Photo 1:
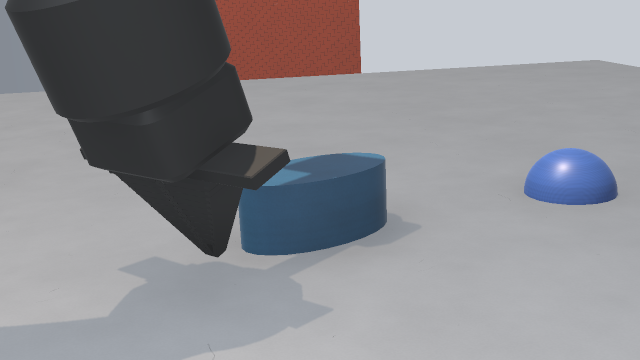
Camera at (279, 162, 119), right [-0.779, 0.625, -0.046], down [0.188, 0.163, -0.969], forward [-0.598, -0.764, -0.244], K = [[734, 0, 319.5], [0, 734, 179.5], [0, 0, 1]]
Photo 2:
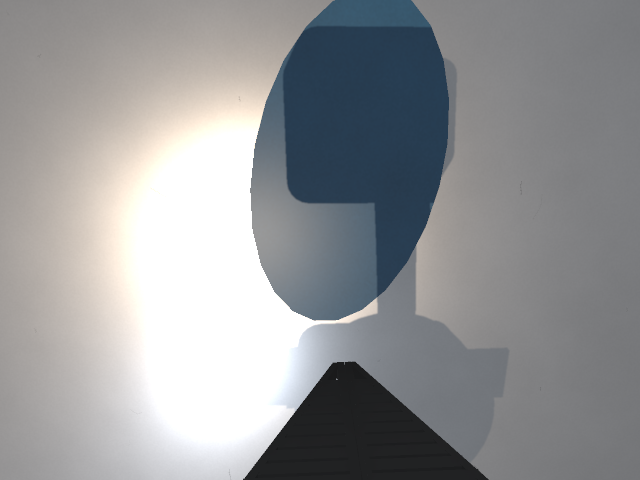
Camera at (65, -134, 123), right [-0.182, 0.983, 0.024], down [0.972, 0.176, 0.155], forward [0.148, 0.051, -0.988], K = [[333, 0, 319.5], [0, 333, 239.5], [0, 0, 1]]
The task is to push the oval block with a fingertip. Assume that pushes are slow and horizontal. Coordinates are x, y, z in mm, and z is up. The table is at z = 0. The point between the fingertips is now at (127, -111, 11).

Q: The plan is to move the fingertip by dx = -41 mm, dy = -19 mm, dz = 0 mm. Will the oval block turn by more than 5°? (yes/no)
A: yes
